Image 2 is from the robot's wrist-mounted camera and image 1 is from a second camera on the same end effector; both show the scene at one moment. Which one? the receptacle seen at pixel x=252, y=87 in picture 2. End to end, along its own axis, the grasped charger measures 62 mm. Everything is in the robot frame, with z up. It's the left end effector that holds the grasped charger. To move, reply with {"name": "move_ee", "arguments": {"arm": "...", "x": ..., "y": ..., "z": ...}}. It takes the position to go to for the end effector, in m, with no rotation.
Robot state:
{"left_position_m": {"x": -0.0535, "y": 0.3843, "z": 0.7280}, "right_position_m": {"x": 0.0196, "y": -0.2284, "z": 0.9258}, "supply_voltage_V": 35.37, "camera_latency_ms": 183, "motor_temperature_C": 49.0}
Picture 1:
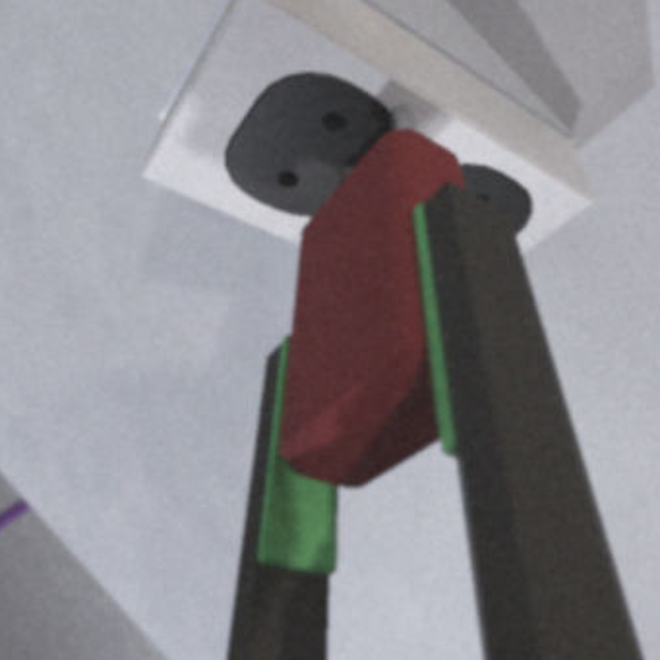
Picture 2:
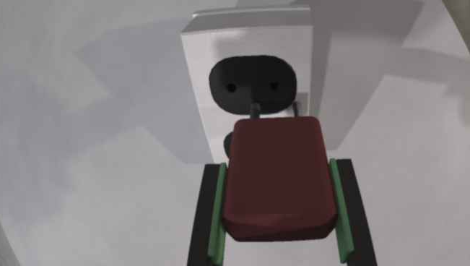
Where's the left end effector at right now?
{"x": -0.0535, "y": 0.3843, "z": 0.7280}
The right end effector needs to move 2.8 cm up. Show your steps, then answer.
Now at {"x": 0.0196, "y": -0.2284, "z": 0.9258}
Move by {"x": 0.0000, "y": 0.0000, "z": 0.0280}
x: 0.0196 + 0.0000 = 0.0196
y: -0.2284 + 0.0000 = -0.2284
z: 0.9258 + 0.0280 = 0.9538
=> {"name": "move_ee", "arguments": {"arm": "right", "x": 0.0196, "y": -0.2284, "z": 0.9538}}
